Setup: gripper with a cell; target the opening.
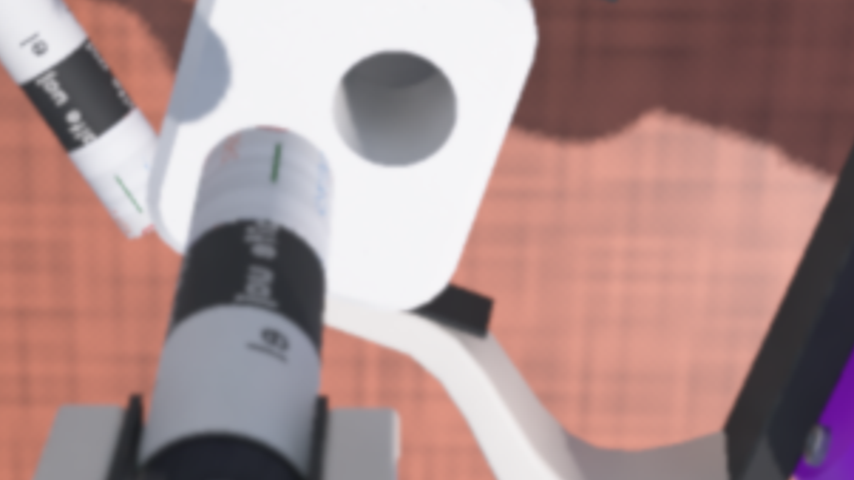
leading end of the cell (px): x=267, y=182
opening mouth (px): x=394, y=109
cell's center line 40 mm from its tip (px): x=232, y=424
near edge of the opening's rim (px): x=402, y=49
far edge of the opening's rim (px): x=387, y=167
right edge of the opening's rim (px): x=458, y=116
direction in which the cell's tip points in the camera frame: [0.01, -0.49, 0.87]
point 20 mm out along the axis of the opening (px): x=392, y=179
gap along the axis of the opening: 20.6 mm
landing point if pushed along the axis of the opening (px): x=281, y=111
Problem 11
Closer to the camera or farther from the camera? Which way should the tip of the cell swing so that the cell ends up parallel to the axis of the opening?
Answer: farther
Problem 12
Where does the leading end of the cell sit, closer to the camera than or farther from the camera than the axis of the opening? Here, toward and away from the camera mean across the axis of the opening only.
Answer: farther
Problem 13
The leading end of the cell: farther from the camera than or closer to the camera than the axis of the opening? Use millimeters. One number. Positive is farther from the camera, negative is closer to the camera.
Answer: +1.8
